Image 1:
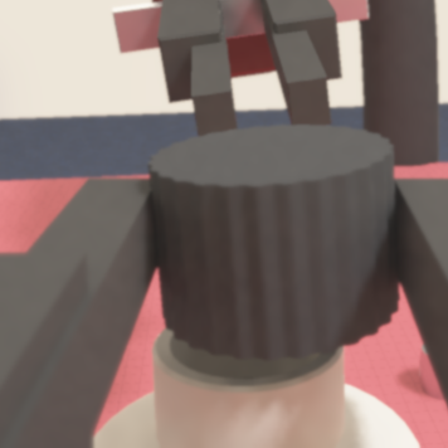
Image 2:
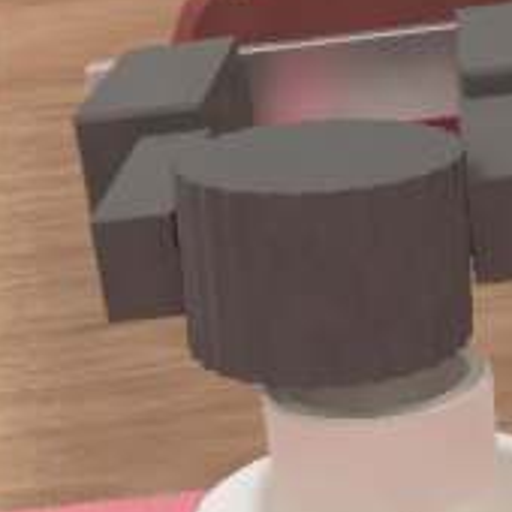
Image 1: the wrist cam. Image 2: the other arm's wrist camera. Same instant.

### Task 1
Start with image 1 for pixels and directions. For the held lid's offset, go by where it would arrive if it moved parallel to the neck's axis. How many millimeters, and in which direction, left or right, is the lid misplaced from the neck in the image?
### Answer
5.8 mm, right
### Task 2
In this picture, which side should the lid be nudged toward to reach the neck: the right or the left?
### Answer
It should be nudged toward the left.
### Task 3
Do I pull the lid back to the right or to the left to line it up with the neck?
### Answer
left
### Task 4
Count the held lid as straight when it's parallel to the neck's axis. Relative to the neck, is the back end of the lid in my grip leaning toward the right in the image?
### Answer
No
